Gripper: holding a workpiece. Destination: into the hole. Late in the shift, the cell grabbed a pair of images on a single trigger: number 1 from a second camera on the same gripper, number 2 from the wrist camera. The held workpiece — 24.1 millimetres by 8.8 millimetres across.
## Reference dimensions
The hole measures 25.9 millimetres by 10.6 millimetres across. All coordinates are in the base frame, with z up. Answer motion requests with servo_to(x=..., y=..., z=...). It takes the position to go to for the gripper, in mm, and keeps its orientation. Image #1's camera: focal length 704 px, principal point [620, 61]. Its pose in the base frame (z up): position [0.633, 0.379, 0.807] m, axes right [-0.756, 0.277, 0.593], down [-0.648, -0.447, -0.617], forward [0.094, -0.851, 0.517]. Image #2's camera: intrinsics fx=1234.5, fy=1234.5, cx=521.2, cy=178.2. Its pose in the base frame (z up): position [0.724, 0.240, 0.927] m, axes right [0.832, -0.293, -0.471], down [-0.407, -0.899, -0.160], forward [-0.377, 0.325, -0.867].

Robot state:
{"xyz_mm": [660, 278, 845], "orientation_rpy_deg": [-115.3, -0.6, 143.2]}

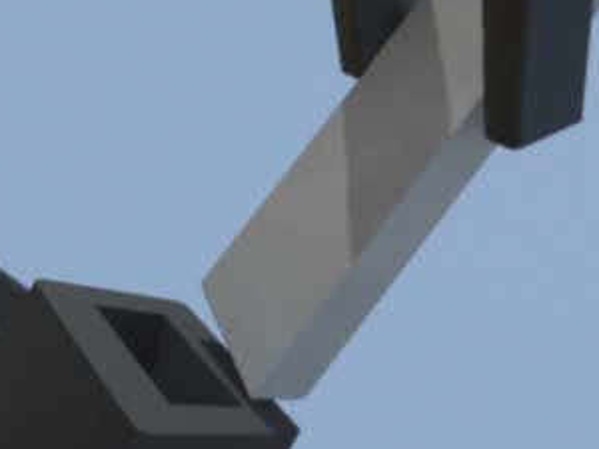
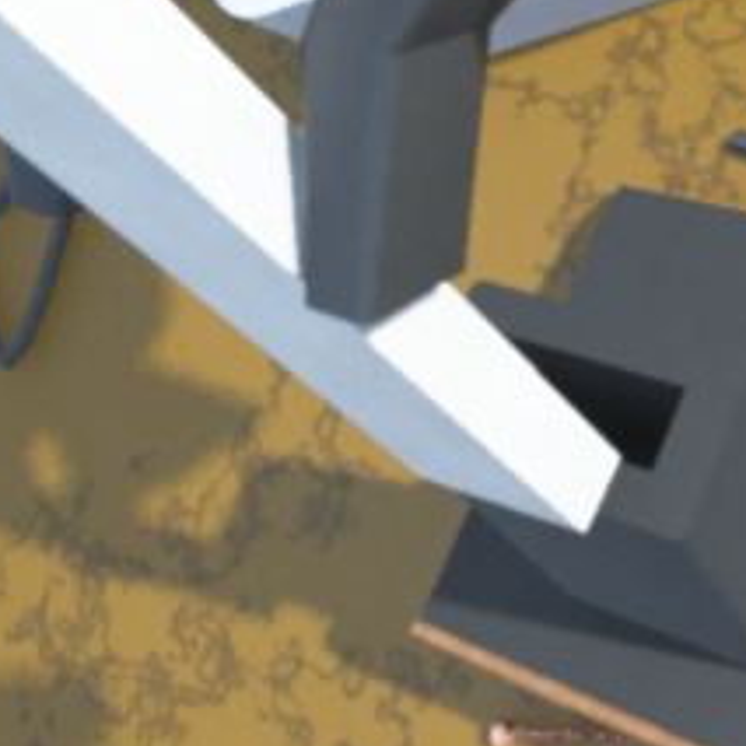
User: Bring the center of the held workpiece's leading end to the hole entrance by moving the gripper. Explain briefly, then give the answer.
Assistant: Now at [660, 278, 845]
Move by [5, 7, -7]
x: 660 + 5 = 665
y: 278 + 7 = 285
z: 845 - 7 = 838
Answer: servo_to(x=665, y=285, z=838)

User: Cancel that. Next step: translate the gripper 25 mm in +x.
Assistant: servo_to(x=685, y=278, z=845)

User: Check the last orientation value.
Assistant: [-115.3, -0.6, 143.2]
